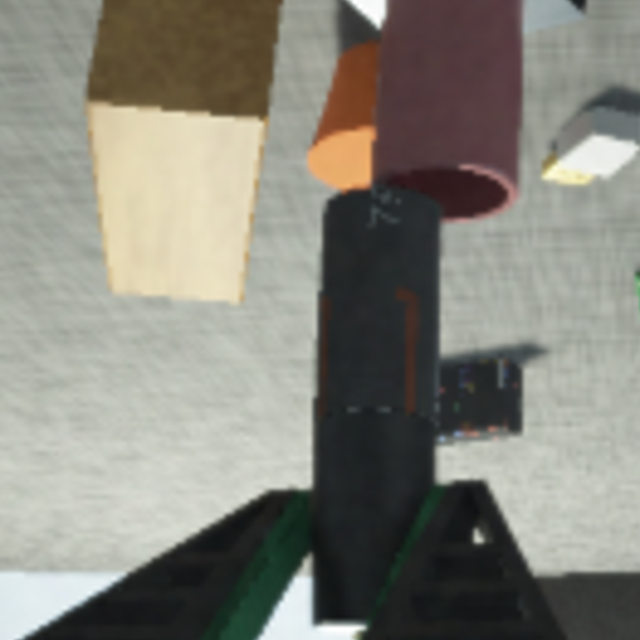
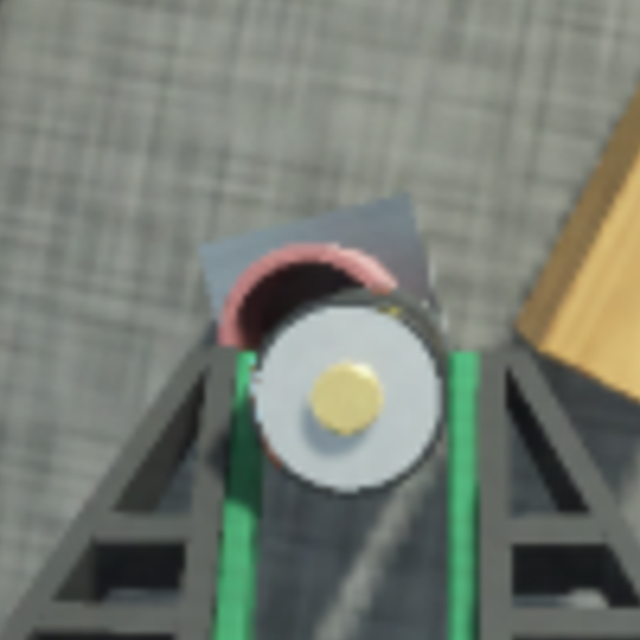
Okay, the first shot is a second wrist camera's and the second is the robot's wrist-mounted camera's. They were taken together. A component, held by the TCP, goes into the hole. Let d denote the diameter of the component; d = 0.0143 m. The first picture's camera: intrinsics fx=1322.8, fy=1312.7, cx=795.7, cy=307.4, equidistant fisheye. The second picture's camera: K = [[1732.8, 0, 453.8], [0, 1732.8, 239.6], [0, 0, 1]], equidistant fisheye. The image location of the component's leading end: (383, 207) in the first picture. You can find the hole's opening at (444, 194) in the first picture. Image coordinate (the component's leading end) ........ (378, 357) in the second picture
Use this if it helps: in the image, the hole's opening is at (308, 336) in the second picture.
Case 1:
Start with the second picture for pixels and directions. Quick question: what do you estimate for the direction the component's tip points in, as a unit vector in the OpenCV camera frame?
[0.00, 0.01, 1.00]
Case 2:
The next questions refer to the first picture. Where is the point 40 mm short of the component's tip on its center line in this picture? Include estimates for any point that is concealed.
(374, 540)
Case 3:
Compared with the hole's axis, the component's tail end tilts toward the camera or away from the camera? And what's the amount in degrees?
0.0°
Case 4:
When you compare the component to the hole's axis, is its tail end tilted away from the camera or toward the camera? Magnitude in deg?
0.0°
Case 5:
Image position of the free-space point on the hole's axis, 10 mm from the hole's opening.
(442, 272)
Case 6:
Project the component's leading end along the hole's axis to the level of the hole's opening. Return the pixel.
(383, 193)
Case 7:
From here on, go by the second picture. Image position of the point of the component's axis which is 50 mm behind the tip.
(347, 398)
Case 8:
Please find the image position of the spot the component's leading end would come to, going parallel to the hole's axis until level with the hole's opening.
(379, 356)
